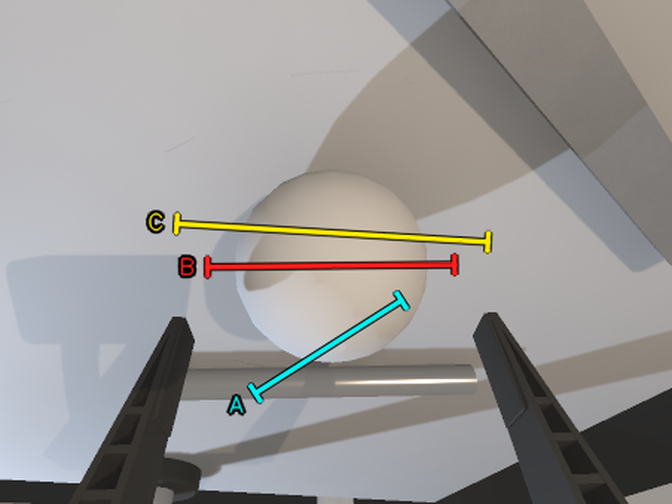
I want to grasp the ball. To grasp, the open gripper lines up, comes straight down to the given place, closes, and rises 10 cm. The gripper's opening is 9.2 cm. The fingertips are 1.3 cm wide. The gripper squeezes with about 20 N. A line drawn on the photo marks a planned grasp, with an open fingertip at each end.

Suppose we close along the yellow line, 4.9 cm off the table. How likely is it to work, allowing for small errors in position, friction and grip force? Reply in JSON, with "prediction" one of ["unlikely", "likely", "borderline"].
{"prediction": "unlikely"}
